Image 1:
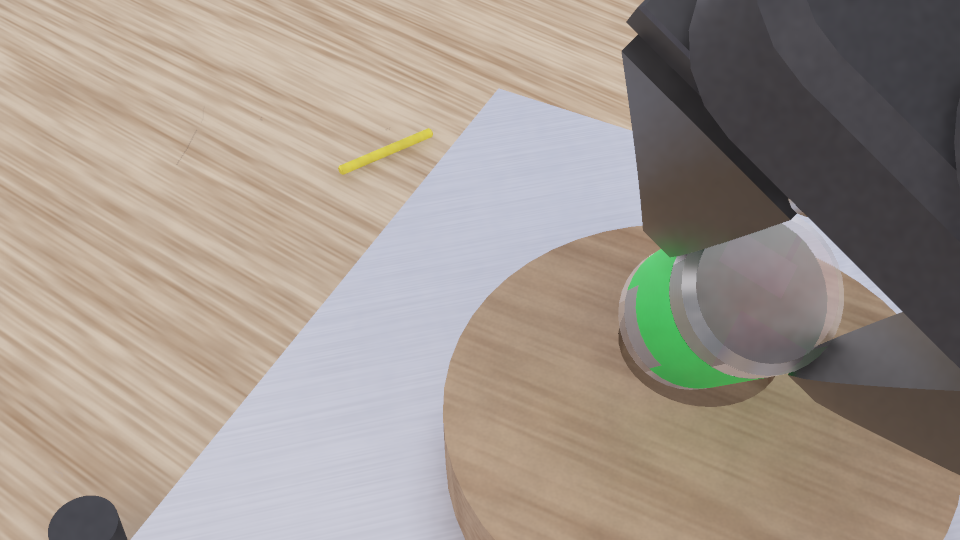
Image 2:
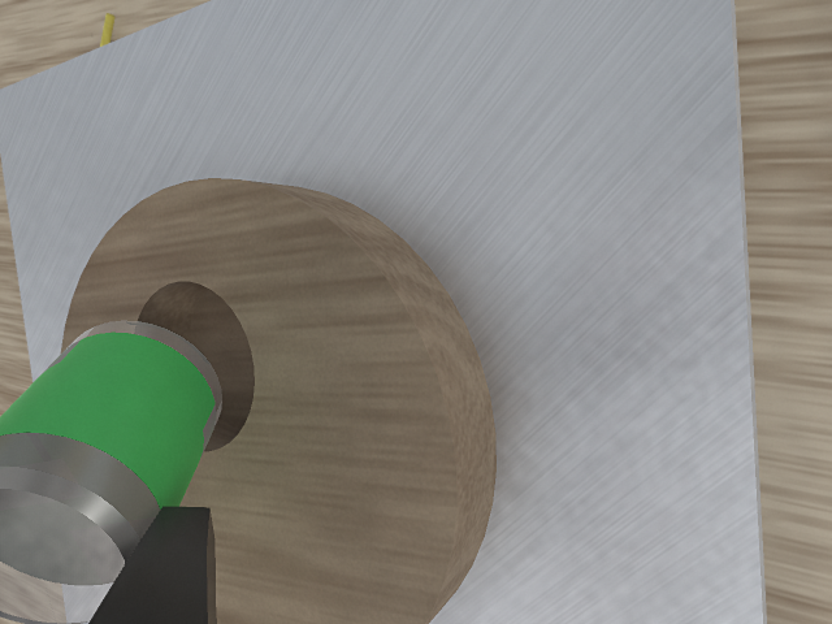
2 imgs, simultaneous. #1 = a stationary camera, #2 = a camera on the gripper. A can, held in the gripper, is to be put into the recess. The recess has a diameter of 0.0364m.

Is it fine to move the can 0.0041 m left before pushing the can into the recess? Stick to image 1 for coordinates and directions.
No. That move goes the wrong way. Tilt the can's tail end 18° left and 30° to the far side, pivoting on its leading end. Move the can 0.0041 m right. Then slide it straight in.
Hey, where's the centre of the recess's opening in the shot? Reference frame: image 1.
(699, 341)
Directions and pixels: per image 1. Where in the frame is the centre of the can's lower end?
(685, 318)
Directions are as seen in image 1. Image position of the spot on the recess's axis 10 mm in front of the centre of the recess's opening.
(705, 311)
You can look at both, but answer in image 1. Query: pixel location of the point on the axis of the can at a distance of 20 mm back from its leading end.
(718, 306)
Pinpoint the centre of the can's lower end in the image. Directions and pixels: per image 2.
(146, 384)
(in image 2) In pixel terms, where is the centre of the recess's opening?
(189, 367)
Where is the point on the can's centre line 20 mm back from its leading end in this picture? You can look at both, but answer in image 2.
(103, 448)
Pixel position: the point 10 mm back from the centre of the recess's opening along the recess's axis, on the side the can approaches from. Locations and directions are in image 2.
(149, 376)
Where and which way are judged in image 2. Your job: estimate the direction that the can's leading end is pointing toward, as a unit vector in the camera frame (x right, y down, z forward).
[0.00, -0.47, 0.88]
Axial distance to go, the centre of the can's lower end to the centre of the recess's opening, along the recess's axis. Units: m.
0.0080 m
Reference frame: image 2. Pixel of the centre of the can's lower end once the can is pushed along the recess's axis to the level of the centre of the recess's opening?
(178, 377)
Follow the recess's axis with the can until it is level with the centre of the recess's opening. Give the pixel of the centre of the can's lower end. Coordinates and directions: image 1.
(680, 341)
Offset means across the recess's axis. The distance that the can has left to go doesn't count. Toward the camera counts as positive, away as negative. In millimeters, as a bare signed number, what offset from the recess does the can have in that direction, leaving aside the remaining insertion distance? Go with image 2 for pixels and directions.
-4.0
